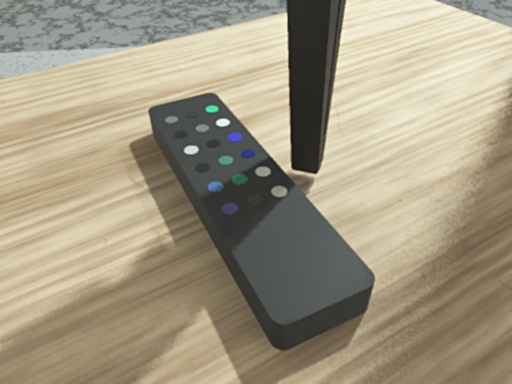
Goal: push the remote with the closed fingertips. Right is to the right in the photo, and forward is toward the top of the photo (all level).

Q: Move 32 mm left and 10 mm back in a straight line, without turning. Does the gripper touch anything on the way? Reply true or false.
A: true
